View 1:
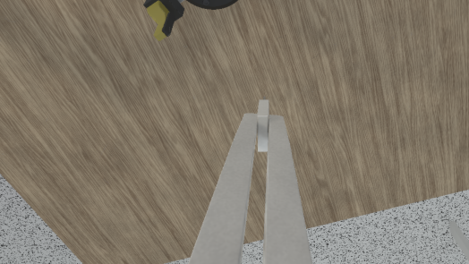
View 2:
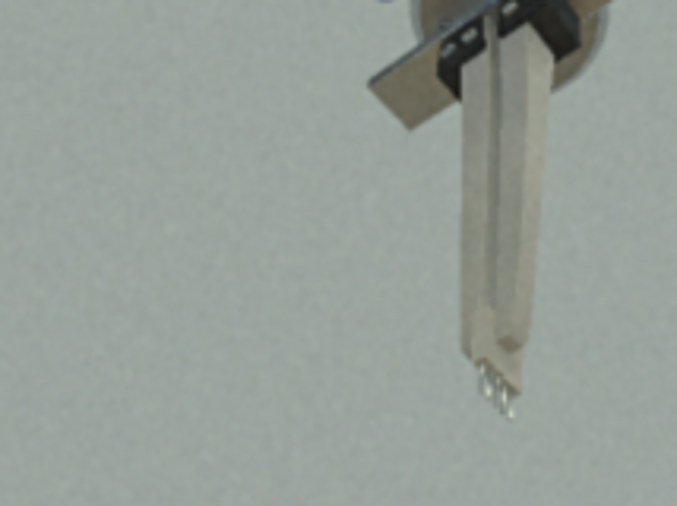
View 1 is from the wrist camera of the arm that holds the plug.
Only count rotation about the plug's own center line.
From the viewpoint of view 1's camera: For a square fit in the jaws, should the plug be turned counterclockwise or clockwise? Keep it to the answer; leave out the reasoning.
Clockwise
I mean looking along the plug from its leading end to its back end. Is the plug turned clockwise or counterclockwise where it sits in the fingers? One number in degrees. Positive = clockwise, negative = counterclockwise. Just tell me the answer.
+5
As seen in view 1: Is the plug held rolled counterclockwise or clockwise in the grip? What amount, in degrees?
Counterclockwise, 5°
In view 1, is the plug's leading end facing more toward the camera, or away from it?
Away
